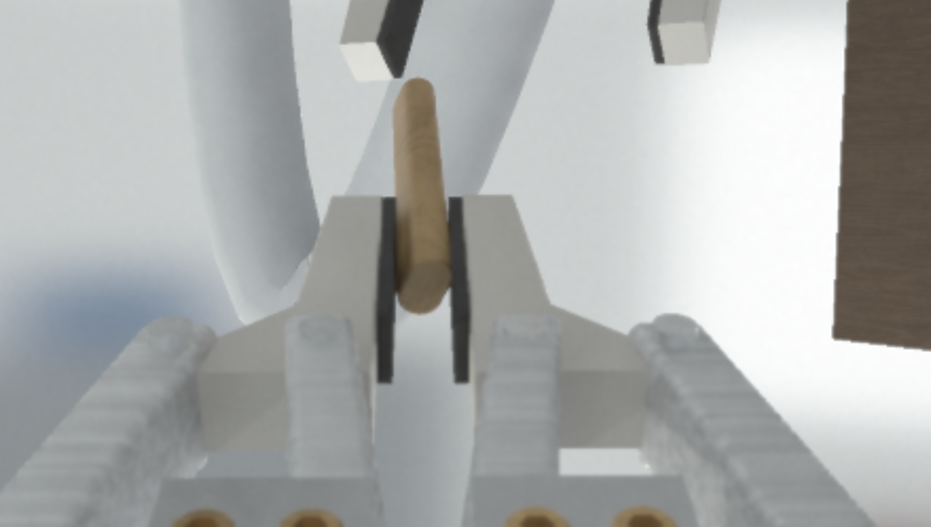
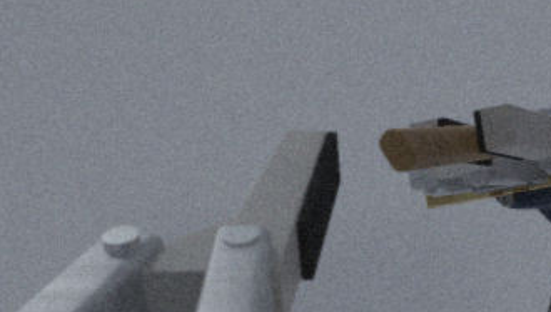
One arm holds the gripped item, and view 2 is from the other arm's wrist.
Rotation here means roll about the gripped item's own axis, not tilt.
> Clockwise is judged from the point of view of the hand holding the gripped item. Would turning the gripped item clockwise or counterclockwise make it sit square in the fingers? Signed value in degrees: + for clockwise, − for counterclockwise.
-23

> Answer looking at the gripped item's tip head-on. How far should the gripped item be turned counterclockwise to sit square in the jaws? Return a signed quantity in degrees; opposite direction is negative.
-23

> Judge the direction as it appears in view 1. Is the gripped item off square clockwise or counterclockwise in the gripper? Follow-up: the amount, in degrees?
Clockwise, 23 degrees
